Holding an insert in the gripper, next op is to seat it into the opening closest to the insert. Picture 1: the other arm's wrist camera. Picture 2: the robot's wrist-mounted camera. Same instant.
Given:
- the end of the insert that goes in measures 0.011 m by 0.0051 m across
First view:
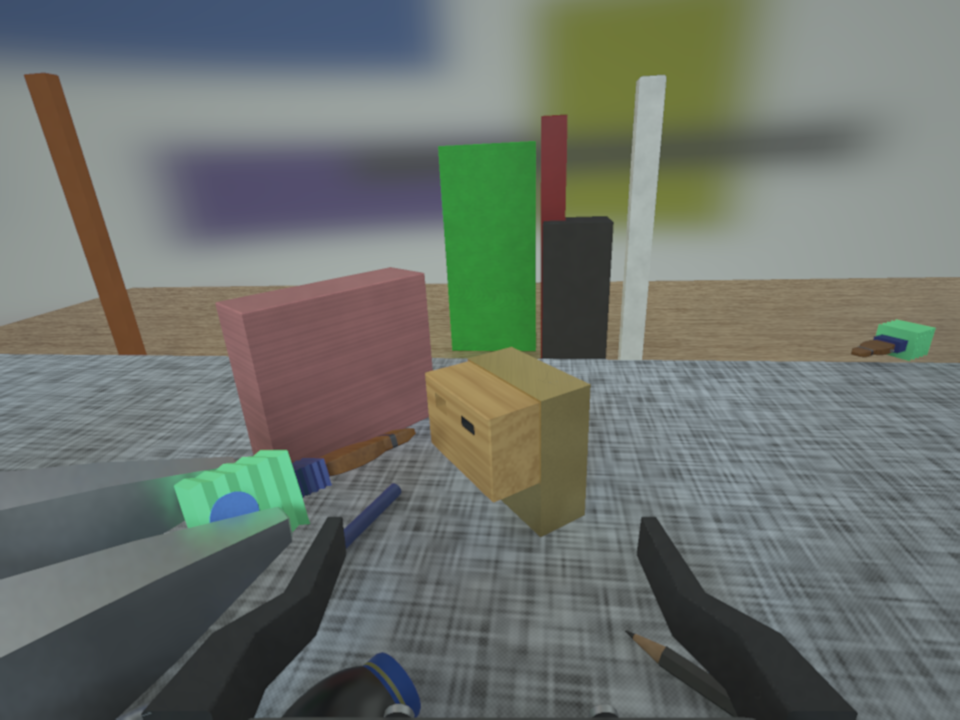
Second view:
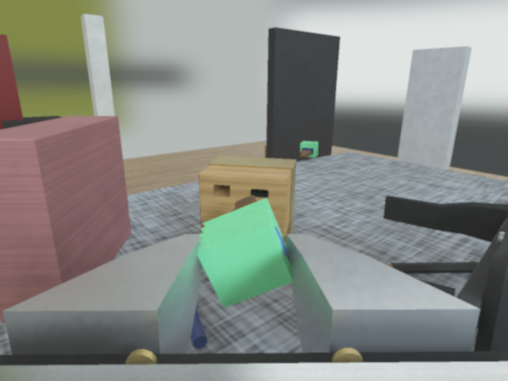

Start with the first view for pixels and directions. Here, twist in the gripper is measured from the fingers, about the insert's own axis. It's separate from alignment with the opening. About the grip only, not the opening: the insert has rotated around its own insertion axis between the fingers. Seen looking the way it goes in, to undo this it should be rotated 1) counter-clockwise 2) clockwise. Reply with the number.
2

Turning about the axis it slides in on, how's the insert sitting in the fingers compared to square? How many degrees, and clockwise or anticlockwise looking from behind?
23 degrees anticlockwise

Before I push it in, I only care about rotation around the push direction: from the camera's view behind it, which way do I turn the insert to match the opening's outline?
Clockwise

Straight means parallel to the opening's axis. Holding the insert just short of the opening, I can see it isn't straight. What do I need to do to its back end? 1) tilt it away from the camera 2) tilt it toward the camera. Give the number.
1

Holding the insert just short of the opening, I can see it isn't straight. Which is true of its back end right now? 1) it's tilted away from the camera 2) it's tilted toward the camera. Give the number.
2

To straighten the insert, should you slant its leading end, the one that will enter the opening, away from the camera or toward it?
toward

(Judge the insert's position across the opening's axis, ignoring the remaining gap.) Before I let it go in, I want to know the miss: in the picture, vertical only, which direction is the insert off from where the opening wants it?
Up

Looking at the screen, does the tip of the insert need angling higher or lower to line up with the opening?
Lower
